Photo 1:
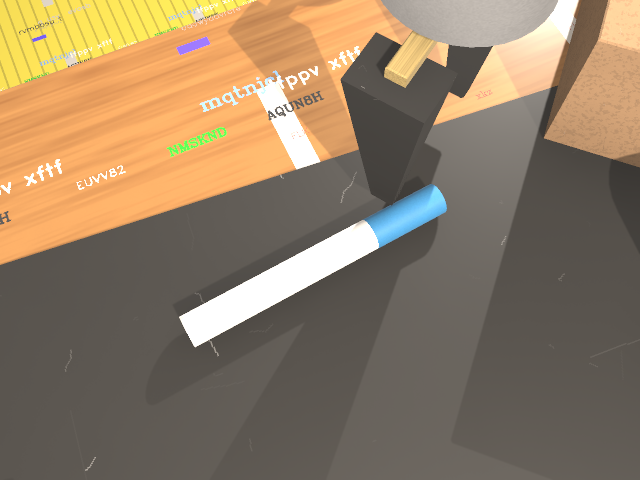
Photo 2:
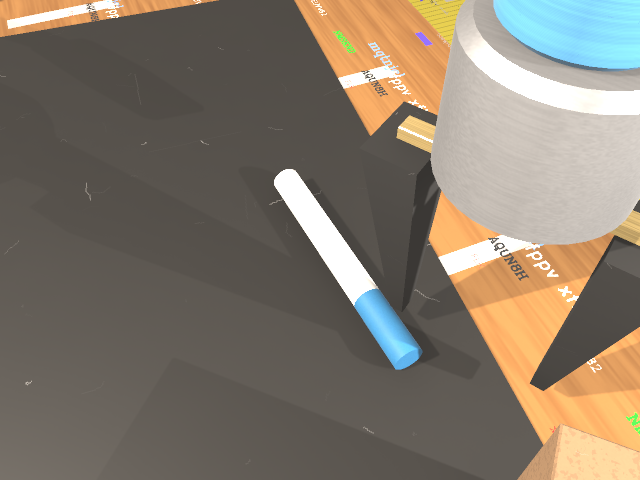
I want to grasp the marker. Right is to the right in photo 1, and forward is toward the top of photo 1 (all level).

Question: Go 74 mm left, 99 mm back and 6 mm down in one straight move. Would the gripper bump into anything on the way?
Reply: Yes
